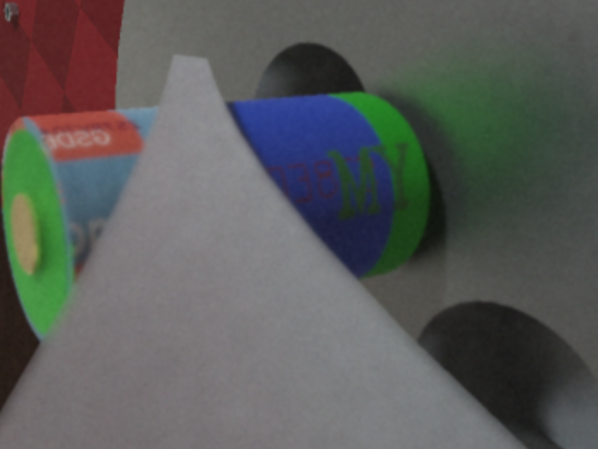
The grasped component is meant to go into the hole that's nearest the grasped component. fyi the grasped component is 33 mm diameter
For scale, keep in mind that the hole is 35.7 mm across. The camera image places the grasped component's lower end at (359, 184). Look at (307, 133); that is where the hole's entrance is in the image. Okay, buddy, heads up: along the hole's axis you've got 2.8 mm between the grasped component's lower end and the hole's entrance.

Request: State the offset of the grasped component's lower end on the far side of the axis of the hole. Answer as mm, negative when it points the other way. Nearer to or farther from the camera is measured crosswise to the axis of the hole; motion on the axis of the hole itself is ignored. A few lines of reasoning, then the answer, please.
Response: Tip at (359, 184), hole at (307, 133)
Gap along the axis ≈ 2.8 mm
Pushed straight in, it lands at (370, 182)
Its miss has a component of 54.5 px nearer to the camera
Scale that way ≈ 3.72 px/mm
Offset = 54.5 / 3.72 = 14.7 mm
=> -14.7

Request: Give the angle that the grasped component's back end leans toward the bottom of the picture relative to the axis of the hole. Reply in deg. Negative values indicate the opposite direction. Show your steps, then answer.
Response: Tip at (359, 184)
50 mm back along its center line: (102, 222)
If it were straight, that would be at (112, 234)
The difference has a component of 12.7 px toward the top of the picture
At about 6.77 px/mm, that's 12.7 / 6.77 = 1.9 mm
Its back end leans asin(1.9 / 50) = 2° that way, so its tip points toward the bottom of the picture
=> -2

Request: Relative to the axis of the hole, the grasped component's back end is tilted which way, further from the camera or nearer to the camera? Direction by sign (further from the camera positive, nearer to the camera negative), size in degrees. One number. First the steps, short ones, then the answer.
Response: If it were straight, the grasped component would be seen about 45° from end-on
It's seen about 49° from end-on
Its back end leans 49 - 45 = 4° further from the camera, so its tip points nearer to the camera
=> 4
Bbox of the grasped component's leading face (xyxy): [302, 93, 430, 275]
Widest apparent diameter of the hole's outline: 179 px
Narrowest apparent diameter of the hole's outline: 122 px
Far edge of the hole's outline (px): (253, 145)
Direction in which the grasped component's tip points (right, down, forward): [0.89, -0.12, 0.44]
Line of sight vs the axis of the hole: 48°
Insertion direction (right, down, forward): [0.86, -0.15, 0.49]
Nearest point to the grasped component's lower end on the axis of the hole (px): (296, 135)
